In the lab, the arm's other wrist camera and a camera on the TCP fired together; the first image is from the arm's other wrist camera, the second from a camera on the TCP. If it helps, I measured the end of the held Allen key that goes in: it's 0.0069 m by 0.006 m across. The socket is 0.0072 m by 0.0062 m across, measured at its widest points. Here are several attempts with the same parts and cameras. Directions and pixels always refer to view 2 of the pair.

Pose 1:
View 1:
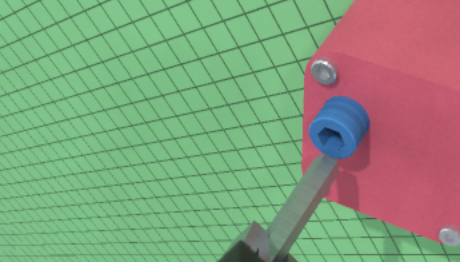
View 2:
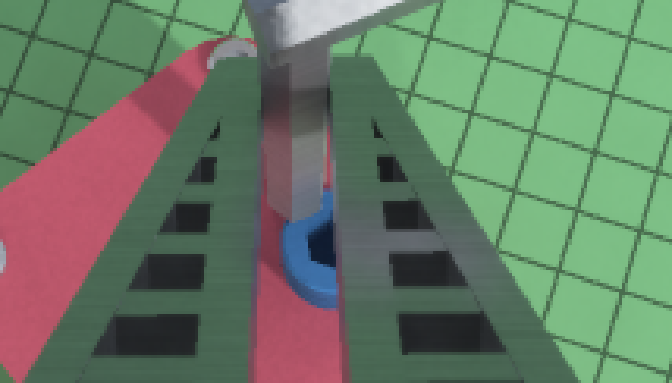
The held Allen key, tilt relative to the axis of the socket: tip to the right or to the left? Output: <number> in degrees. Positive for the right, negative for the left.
0.0
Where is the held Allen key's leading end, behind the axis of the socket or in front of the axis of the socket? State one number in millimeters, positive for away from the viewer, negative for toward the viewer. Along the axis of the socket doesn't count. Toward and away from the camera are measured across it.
+4.7
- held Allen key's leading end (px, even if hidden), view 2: (296, 194)
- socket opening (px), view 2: (334, 240)
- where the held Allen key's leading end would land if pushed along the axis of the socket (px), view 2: (296, 198)

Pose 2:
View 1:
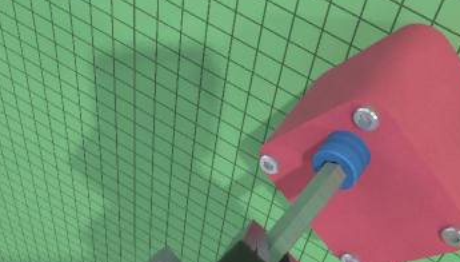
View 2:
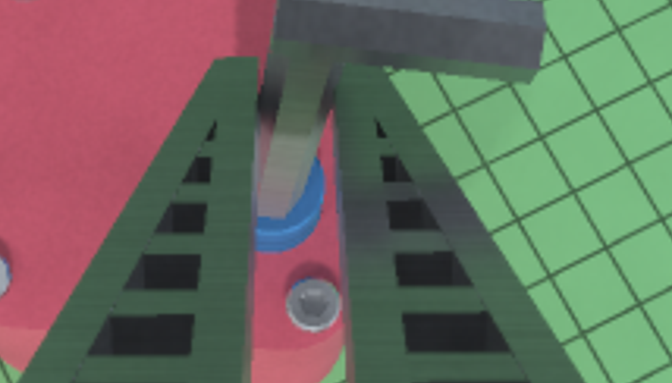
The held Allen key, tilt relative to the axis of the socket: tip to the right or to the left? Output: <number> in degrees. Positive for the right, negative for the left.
-2.9
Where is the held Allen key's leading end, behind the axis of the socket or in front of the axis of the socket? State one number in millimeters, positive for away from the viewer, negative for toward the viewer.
-1.5
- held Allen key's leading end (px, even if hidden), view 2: (271, 192)
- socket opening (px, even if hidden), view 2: (271, 182)
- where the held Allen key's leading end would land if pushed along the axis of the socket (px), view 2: (271, 195)

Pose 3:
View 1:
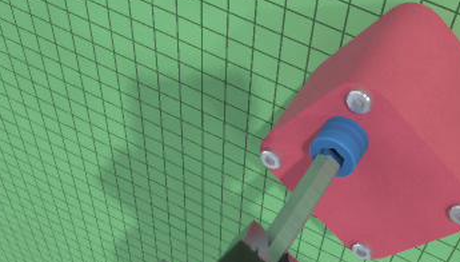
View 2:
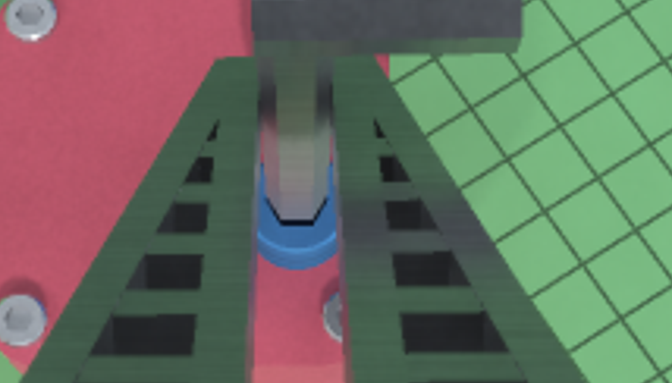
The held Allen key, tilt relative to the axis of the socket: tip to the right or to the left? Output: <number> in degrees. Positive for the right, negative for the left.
0.0
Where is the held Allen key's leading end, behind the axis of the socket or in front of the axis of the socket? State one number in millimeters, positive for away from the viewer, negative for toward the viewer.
0.0
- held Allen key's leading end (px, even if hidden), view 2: (296, 195)
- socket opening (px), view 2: (296, 199)
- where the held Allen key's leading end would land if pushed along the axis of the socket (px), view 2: (296, 199)

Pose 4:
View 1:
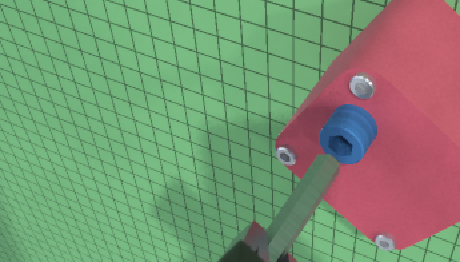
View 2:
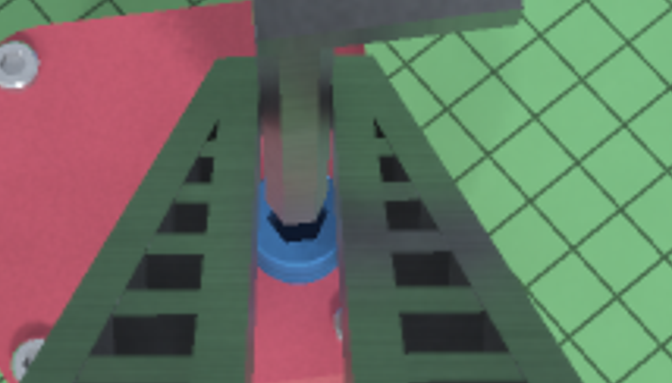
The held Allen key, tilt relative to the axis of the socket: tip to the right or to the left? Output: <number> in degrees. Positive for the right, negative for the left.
-0.1
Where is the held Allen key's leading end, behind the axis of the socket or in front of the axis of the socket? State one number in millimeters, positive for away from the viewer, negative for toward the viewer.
+0.1
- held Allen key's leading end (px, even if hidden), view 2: (296, 199)
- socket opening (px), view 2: (297, 215)
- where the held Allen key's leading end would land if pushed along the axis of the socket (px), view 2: (296, 214)

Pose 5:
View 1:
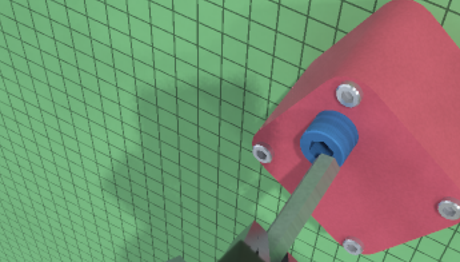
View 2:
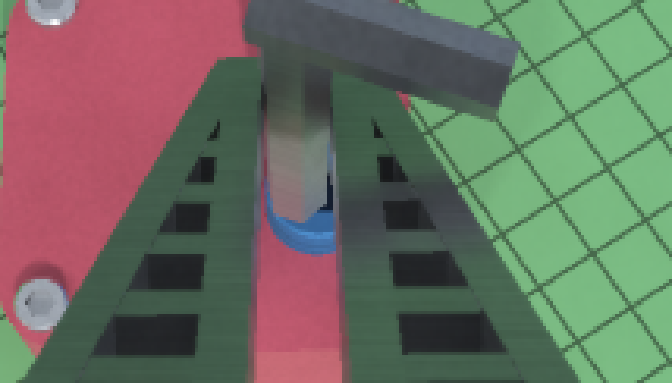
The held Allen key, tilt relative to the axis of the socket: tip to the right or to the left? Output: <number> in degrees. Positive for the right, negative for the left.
+1.0
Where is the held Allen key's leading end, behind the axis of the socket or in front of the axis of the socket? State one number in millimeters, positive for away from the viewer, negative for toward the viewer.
-2.2
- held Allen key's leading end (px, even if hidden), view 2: (296, 195)
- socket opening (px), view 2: (318, 185)
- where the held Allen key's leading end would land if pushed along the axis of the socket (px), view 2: (296, 201)
